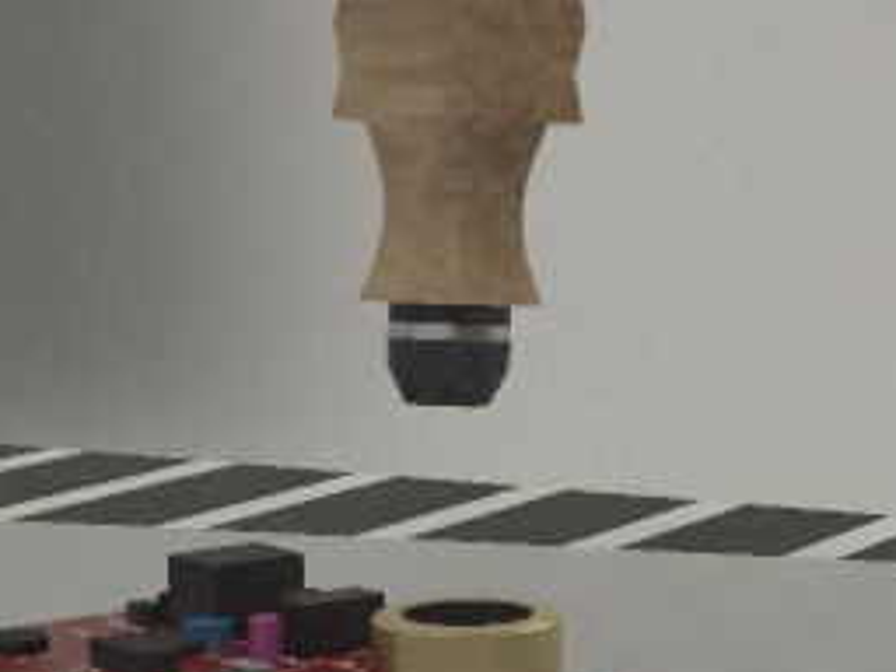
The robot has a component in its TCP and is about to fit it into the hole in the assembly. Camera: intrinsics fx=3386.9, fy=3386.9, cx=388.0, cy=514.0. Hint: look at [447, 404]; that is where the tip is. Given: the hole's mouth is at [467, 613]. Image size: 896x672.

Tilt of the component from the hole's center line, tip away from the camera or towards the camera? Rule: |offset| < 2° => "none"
Towards
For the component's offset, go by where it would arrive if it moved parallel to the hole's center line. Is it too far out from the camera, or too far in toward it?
Too far out from the camera, 12.7 mm.
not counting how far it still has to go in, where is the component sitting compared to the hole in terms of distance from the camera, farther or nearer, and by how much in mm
farther, 12.7 mm
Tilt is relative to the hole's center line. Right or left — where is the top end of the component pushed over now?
It is pushed over to the right.
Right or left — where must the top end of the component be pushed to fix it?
It must be pushed to the left.
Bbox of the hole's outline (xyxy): [400, 600, 534, 626]
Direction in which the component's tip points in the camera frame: [-0.03, 1.00, 0.08]
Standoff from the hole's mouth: 16.3 mm
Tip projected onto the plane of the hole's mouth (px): [450, 585]
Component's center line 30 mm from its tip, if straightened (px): [441, 63]
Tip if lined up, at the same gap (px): [464, 424]
